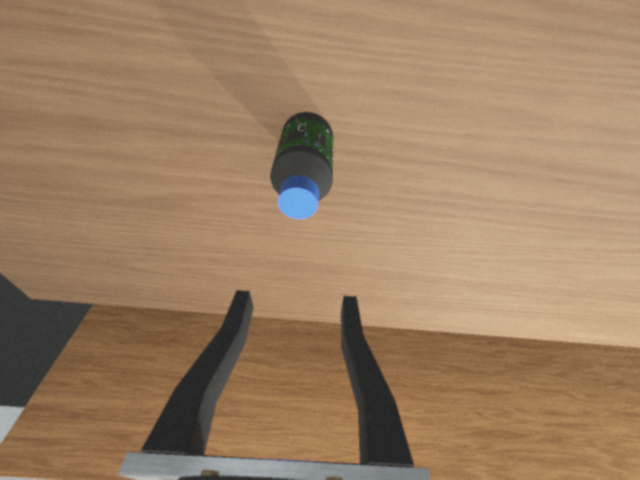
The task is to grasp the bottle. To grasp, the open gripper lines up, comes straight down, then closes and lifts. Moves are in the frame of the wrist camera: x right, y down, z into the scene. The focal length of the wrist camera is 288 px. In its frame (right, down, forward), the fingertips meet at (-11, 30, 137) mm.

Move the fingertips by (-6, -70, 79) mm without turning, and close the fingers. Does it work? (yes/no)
yes
